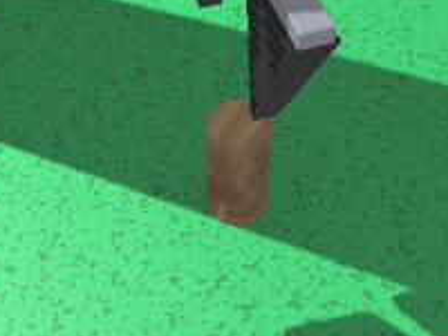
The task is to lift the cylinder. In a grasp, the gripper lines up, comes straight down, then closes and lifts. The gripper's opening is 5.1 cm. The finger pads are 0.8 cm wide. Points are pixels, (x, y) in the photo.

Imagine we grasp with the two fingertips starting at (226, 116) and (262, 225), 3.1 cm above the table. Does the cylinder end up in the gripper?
Yes
